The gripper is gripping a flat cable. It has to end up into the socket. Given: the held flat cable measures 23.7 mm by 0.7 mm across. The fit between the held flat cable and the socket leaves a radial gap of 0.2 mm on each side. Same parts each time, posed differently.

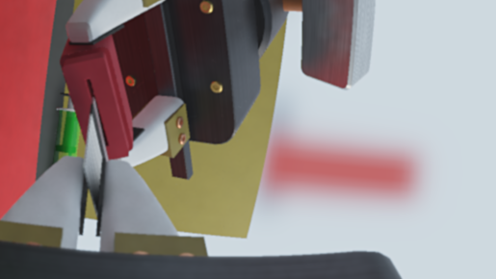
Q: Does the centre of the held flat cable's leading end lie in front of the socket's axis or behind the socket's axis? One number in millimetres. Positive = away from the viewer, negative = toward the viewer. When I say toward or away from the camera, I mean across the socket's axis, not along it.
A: +4.1
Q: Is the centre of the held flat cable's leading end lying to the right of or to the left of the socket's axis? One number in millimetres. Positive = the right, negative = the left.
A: +1.4
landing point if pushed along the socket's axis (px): (101, 125)

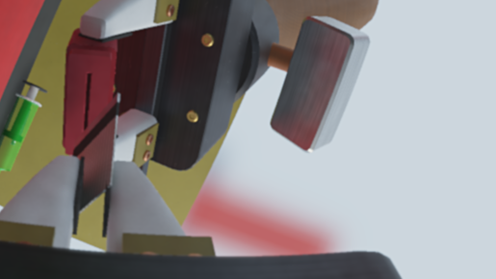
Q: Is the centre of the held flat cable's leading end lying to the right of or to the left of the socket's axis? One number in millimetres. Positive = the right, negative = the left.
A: +3.5
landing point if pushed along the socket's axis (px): (97, 109)

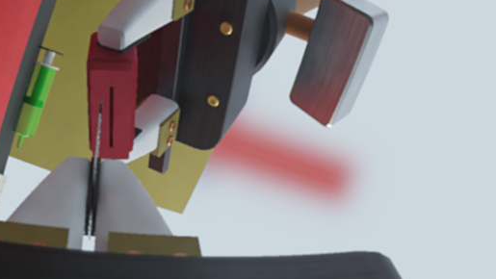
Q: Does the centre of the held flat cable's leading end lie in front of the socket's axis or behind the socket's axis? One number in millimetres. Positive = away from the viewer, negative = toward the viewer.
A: +0.3
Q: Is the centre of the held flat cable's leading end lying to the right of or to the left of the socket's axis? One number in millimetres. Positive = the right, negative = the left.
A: -3.6
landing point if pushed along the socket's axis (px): (100, 118)

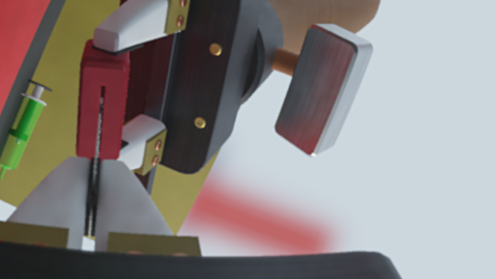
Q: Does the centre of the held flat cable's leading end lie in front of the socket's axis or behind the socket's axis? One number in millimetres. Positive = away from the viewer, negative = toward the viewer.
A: 0.0
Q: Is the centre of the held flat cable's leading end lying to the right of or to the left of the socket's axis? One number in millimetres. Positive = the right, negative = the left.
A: 0.0
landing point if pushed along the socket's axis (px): (100, 119)

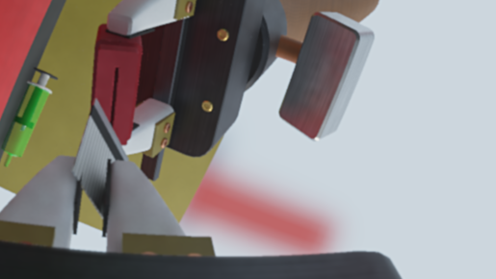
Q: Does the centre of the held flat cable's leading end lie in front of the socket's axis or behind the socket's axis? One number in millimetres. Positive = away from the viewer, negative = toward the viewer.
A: +2.2
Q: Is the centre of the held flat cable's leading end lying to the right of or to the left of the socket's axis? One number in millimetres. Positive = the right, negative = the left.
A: -0.1
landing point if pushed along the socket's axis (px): (113, 106)

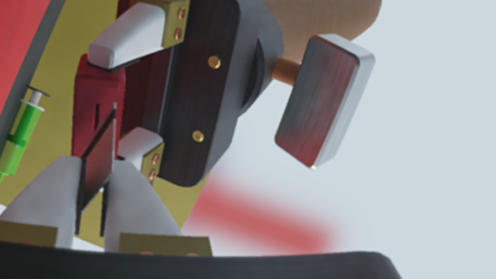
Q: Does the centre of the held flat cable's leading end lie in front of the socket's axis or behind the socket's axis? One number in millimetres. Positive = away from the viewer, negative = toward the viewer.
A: -3.6
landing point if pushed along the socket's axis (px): (95, 128)

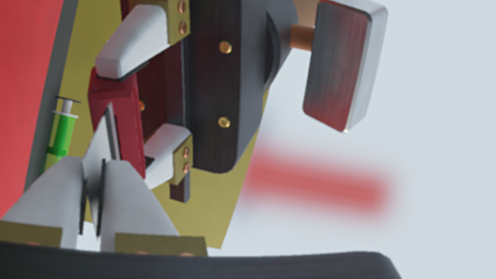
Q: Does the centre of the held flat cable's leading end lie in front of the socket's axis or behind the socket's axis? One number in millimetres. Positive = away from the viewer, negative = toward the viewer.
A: -6.2
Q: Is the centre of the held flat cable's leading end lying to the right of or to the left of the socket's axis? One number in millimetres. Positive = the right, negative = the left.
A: -1.0
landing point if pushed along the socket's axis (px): (115, 131)

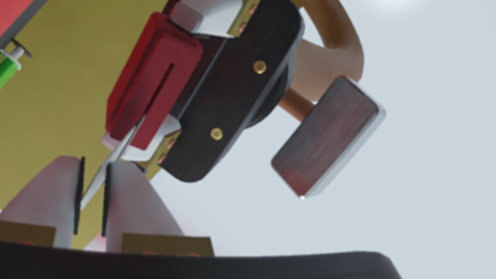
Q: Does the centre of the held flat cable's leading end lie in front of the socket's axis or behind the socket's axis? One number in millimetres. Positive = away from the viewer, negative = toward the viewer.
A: +14.2
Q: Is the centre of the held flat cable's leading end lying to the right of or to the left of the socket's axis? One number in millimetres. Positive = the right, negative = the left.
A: -8.8
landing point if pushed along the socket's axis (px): (127, 141)
